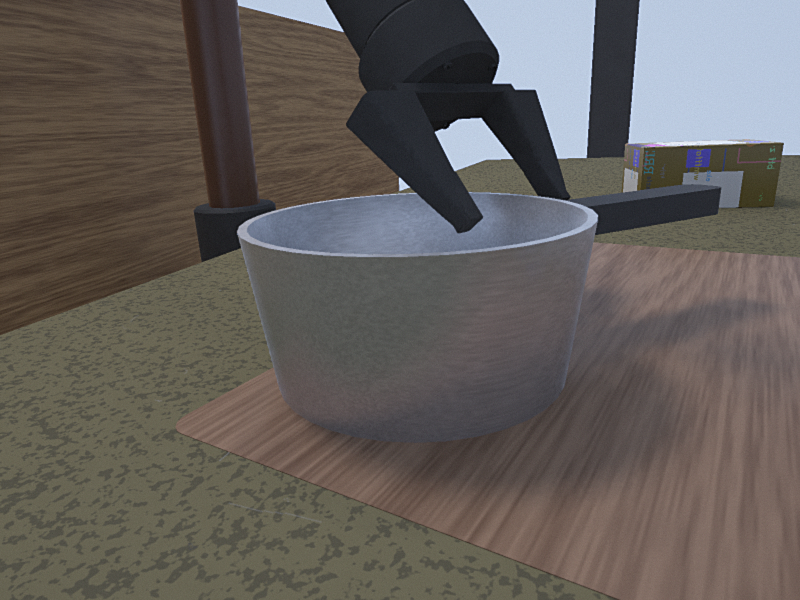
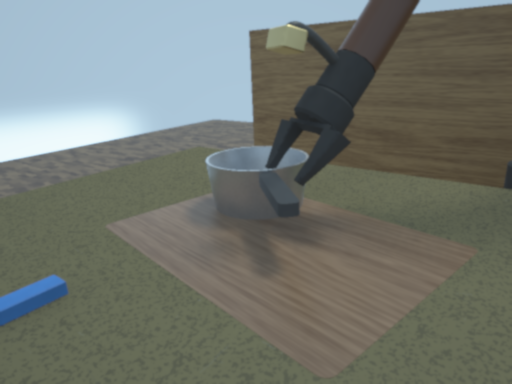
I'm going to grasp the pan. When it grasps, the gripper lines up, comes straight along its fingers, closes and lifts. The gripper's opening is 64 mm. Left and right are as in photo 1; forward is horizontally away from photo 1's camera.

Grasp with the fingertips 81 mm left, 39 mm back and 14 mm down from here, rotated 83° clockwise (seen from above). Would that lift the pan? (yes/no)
no
